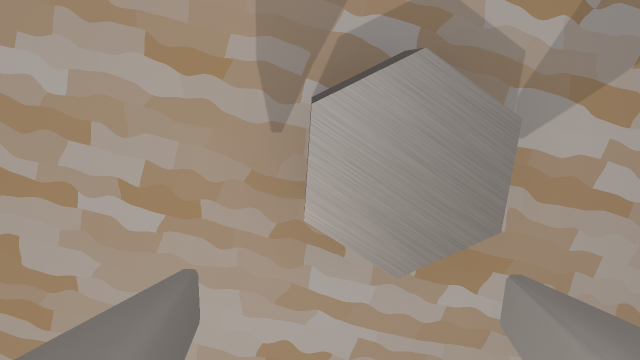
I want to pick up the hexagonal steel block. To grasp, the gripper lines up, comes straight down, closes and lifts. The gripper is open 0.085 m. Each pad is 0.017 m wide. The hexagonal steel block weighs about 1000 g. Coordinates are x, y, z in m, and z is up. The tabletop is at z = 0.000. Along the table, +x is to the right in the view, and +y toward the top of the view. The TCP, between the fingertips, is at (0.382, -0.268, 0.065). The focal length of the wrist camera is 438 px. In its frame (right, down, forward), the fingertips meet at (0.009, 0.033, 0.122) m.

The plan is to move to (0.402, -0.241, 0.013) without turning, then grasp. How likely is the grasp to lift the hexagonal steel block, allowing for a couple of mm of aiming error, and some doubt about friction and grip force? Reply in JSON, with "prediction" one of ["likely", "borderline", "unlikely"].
{"prediction": "likely"}

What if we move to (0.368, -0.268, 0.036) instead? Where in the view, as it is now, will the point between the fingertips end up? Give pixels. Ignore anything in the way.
(304, 255)

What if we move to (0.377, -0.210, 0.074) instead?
(340, 87)
